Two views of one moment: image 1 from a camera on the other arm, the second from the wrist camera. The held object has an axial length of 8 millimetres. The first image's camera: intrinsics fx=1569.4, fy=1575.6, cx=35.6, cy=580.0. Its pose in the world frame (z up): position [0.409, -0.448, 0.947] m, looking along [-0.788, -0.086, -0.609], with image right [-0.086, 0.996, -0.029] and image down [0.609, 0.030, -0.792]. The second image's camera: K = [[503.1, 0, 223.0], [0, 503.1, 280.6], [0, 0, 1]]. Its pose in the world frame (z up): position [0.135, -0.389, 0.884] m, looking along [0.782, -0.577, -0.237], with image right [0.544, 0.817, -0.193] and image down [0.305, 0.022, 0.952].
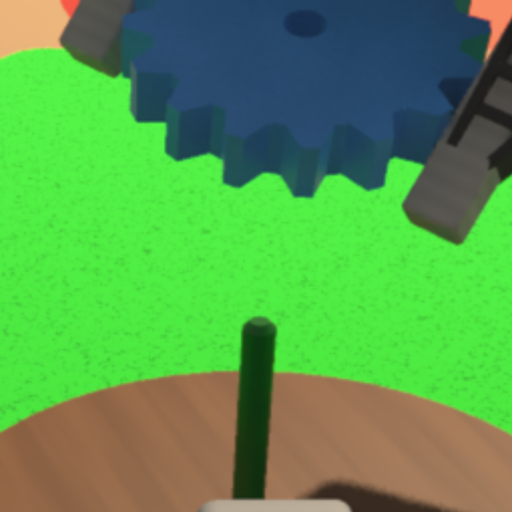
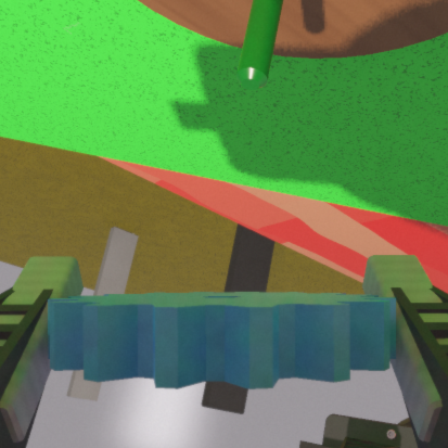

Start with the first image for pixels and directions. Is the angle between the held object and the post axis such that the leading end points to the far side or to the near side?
far side
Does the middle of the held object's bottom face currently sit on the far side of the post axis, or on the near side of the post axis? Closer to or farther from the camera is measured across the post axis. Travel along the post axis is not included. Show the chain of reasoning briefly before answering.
The first image: leading end at (299, 74), post at (259, 320)
The second image: leading end at (221, 296), post at (250, 84)
Let g be the gap along the axis, d the offset away from the first image's camera, and s the offset to the right in the first image
s ≈ 3.1 mm
In the first image it looks 33.4 mm out along the axis: 0.88 g + 0.47 d = 33.4
In the second image it looks 29.4 mm out along the axis: 0.82 g - 0.48 d - 0.33 s = 29.4
Solving: g = 37.5 mm, d = 0.8 mm
Answer: far side
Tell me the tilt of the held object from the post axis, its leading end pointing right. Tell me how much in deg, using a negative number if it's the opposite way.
-2
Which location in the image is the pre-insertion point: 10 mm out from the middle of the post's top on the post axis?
(263, 260)
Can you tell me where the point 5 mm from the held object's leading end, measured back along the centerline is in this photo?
(302, 43)
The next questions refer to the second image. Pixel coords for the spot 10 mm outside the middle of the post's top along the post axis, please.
(239, 136)
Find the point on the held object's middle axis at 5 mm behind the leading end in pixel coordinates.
(221, 330)
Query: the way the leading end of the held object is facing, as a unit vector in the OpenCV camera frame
[0.00, -1.00, -0.01]
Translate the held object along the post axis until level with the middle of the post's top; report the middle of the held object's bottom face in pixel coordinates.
(265, 78)
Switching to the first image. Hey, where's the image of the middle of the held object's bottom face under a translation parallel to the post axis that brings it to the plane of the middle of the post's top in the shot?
(280, 319)
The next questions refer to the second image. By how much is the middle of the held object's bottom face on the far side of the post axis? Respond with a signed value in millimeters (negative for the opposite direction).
-2.3
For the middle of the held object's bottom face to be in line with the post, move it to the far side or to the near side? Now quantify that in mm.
2.3 mm to the far side
